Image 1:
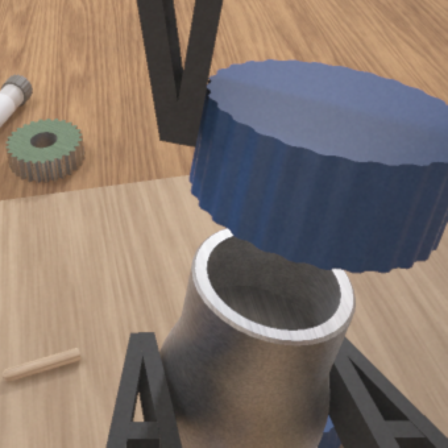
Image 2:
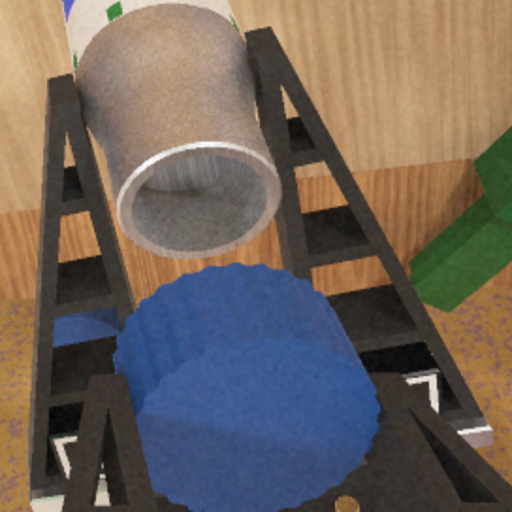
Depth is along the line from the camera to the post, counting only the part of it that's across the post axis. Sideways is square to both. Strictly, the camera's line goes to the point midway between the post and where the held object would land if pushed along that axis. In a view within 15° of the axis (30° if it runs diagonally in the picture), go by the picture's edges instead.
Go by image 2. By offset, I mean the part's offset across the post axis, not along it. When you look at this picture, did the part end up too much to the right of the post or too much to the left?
left
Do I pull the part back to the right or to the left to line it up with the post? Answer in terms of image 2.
right
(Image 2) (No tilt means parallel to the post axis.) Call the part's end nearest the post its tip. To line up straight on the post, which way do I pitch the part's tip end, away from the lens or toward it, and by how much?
Toward the lens, 9°
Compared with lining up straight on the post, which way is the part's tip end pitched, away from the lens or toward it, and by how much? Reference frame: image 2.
Away from the lens, 9°
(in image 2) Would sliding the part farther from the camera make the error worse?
Yes
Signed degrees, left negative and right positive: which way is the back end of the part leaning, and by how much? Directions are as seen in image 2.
+4°
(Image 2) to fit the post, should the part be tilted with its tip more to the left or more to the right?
right
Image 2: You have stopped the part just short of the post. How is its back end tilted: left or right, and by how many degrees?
Right, 4°
